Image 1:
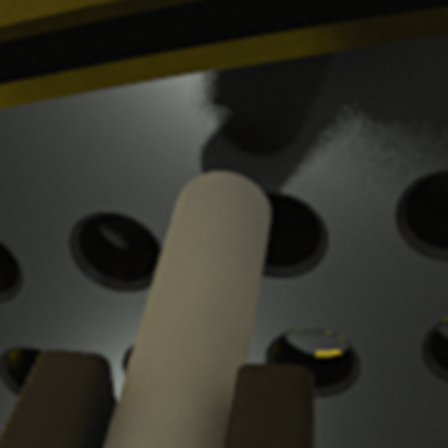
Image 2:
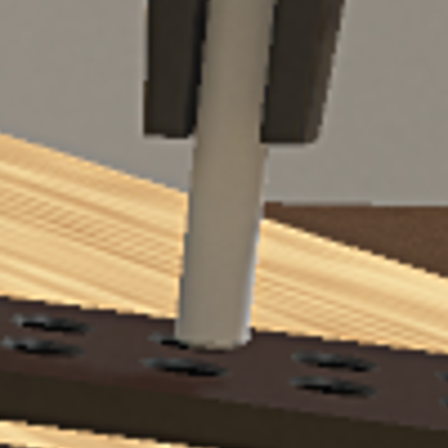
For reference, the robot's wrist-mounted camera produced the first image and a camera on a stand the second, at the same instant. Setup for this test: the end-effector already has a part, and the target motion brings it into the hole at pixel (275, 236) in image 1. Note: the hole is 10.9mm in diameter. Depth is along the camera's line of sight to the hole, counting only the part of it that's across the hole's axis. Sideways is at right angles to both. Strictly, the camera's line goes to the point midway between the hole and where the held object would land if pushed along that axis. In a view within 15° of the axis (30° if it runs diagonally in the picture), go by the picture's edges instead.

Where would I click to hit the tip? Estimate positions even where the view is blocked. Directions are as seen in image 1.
(224, 207)
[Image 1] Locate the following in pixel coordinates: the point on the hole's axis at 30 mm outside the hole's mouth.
(223, 421)
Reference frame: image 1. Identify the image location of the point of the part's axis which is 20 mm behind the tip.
(197, 326)
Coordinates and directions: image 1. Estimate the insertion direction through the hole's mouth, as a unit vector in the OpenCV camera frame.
[0.20, -0.56, 0.81]
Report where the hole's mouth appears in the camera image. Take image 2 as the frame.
(185, 366)
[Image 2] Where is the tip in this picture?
(210, 344)
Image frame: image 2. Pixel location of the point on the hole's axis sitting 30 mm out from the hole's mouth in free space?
(222, 173)
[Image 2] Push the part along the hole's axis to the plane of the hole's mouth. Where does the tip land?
(203, 379)
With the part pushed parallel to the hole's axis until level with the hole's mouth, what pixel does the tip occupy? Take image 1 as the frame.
(234, 180)
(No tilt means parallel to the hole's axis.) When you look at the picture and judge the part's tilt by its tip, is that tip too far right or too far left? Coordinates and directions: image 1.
The tip is too far left.
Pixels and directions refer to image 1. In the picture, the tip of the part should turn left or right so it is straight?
right
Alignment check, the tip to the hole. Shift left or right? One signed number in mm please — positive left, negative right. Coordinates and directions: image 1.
-6.6
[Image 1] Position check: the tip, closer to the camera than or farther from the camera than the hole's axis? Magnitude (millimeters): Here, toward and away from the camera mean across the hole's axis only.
6.0 mm closer
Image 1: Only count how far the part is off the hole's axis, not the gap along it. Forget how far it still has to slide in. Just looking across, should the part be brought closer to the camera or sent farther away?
farther away
